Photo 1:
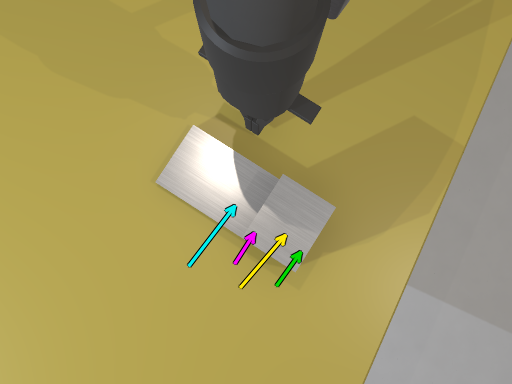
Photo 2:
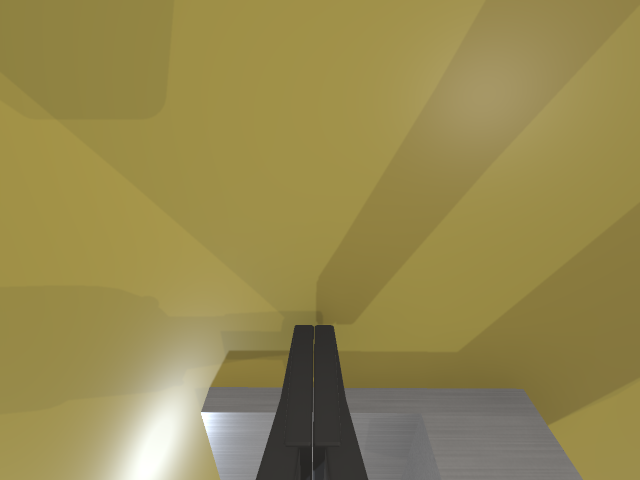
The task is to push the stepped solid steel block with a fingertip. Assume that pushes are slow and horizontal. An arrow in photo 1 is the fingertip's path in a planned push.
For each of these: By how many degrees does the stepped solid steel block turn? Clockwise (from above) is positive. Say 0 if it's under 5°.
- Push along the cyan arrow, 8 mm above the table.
22
